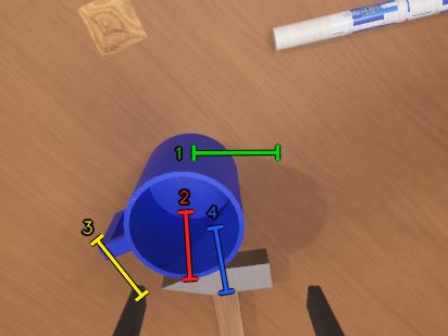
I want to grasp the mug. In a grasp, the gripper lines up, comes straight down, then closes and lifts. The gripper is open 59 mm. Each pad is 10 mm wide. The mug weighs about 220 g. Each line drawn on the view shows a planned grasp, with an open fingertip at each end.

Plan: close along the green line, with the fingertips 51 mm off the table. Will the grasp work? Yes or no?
No
